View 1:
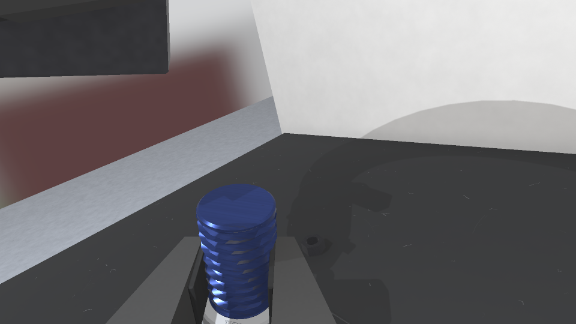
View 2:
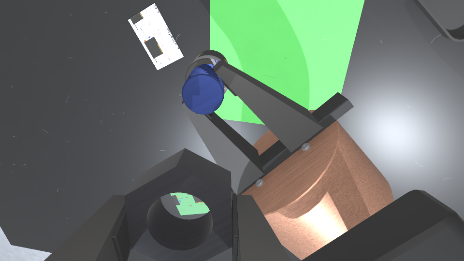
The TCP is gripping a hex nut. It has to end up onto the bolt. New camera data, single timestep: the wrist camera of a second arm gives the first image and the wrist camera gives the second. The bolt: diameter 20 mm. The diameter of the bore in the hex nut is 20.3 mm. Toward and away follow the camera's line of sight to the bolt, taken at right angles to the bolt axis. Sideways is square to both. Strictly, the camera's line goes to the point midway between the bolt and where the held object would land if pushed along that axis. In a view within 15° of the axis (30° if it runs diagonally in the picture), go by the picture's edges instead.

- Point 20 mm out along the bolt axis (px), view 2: (198, 108)
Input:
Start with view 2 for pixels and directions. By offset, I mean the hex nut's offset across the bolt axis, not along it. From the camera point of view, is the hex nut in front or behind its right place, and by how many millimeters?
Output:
Behind, 27.9 mm
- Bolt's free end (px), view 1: (236, 203)
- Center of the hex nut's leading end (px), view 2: (187, 195)
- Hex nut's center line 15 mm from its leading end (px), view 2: (180, 218)
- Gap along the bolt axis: 37.4 mm
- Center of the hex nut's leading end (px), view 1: (51, 57)
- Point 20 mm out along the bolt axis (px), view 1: (230, 126)
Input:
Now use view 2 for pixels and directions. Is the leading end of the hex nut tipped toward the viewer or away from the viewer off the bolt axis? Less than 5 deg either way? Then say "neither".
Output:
Away
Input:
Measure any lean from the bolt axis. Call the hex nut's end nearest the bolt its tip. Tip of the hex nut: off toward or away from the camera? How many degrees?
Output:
Away, 7°
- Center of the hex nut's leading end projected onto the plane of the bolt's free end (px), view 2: (197, 149)
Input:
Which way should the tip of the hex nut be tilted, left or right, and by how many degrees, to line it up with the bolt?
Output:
Left, 2 degrees
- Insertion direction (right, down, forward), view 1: [-0.01, 0.88, 0.47]
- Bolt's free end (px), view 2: (202, 95)
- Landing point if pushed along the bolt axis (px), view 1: (112, 254)
